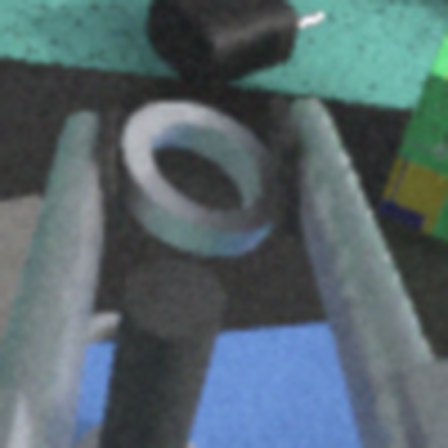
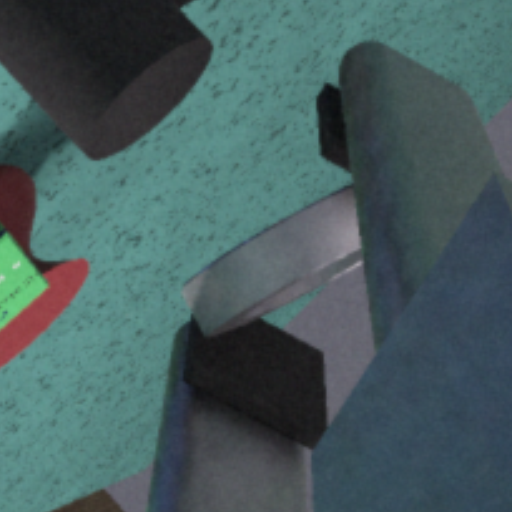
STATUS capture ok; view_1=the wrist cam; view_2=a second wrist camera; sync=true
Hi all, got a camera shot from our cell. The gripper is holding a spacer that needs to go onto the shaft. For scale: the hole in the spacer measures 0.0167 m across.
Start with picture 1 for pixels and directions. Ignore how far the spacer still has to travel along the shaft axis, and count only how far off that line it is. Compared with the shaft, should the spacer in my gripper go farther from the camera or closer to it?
It should go closer to the camera.
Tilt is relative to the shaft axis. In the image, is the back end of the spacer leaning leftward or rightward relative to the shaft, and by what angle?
Rightward, 15°
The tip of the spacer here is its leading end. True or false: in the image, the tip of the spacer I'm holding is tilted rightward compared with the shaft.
False
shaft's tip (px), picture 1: [174, 297]
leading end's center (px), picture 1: [191, 189]
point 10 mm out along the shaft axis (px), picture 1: [183, 252]
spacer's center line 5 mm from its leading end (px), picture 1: [205, 165]
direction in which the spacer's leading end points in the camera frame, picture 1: [-0.37, 0.68, 0.63]
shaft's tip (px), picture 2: [150, 100]
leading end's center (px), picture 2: [295, 227]
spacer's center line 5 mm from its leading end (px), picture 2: [321, 275]
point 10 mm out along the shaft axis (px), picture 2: [223, 177]
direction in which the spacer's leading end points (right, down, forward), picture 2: [-0.47, -0.87, 0.13]
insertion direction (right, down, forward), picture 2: [-0.67, -0.71, 0.21]
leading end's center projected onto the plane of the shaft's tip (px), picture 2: [174, 100]
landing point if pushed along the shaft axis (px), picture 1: [175, 267]
